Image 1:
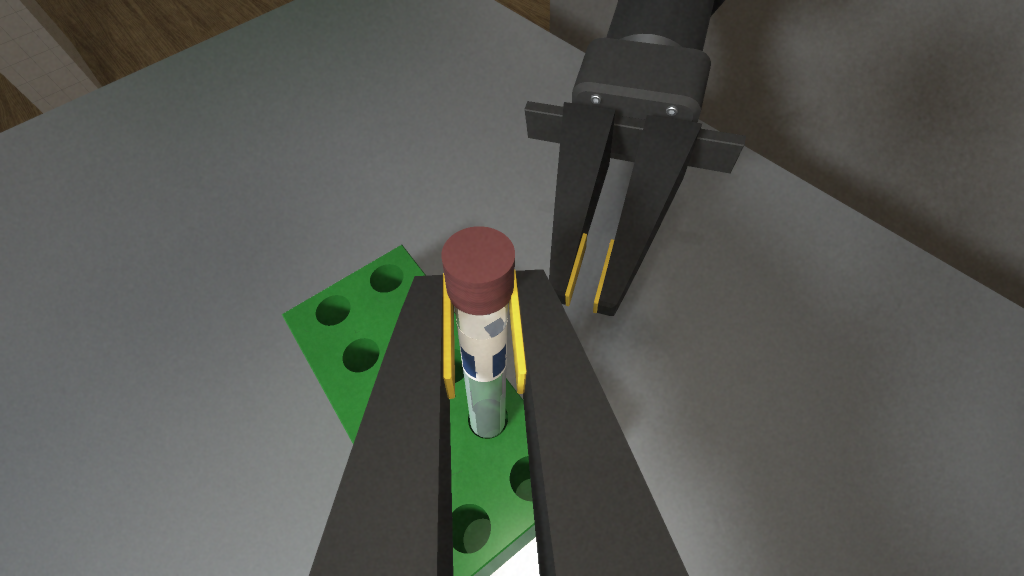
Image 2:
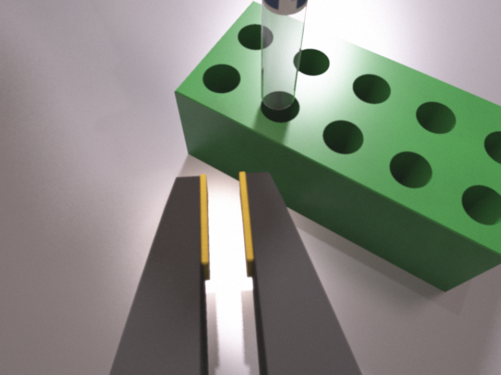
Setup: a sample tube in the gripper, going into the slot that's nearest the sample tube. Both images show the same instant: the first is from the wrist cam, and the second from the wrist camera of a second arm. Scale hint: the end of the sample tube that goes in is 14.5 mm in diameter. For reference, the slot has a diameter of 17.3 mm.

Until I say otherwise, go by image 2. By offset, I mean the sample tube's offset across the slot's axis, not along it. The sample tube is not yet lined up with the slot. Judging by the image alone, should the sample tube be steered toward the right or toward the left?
Toward the right
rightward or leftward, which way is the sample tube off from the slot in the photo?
leftward
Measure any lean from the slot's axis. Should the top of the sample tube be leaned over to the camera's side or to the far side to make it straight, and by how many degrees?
To the far side, 6 degrees.
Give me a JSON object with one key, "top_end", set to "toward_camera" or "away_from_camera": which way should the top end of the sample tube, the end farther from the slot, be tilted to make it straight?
{"top_end": "away_from_camera"}
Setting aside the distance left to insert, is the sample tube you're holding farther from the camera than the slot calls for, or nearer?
Farther
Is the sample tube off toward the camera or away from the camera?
away from the camera
